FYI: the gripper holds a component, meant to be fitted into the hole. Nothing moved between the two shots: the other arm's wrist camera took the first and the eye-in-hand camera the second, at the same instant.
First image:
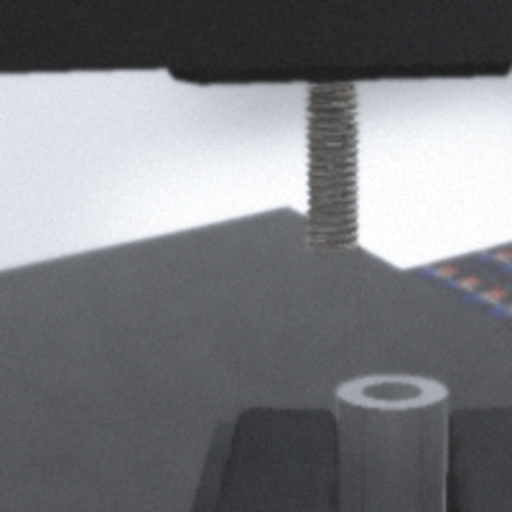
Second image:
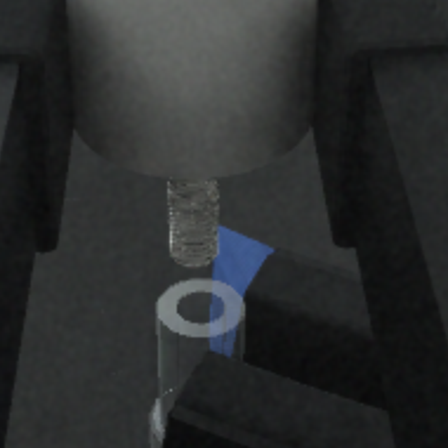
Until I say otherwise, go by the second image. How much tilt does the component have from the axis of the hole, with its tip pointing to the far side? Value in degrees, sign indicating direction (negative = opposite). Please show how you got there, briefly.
Tip at [193, 253]
30 mm back along its center line: [192, 55]
If it were straight, that would be at [192, 55]
The difference has a component of 0.0 px to the near side
At about 4.66 px/mm, that's 0.0 / 4.66 = 0.0 mm
Its tail end leans asin(0.0 / 30) = 0° that way
=> 0
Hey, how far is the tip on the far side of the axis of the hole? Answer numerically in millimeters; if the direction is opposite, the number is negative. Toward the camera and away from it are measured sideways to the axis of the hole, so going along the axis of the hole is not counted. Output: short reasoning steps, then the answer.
The second image: tip at [193, 253], hole at [200, 307]
The first image: tip at [333, 248], hole at [392, 391]
Let g be the gap along the axis, d the offset away from the second image's camera, and s the offset to the right in the second image
s ≈ -0.9 mm
In the second image it looks 7.0 mm out along the axis: 0.71 g + 0.7 d = 7.0
In the first image it looks -6.1 mm across the axis (right is positive): 0.91 d + 0.42 s = -6.1
Solving: g = 16.1 mm, d = -6.3 mm
=> -6.3
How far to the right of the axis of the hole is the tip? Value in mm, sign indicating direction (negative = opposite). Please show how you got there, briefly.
Tip at [193, 253], hole at [200, 307]
Gap along the axis ≈ 16.0 mm
Pushed straight in, it lands at [194, 339]
Its miss has a component of 6.8 px left
Scale that way ≈ 7.57 px/mm
Offset = 6.8 / 7.57 = 0.9 mm
=> -0.9
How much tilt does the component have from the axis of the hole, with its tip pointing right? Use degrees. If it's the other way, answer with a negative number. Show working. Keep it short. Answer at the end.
Tip at [193, 253]
30 mm back along its center line: [192, 55]
If it were straight, that would be at [192, 55]
The difference has a component of 0.5 px left
At about 9.02 px/mm, that's 0.5 / 9.02 = 0.1 mm
Its tail end leans asin(0.1 / 30) = 0° that way
=> 0
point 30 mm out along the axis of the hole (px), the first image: [392, 111]
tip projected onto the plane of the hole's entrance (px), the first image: [334, 396]
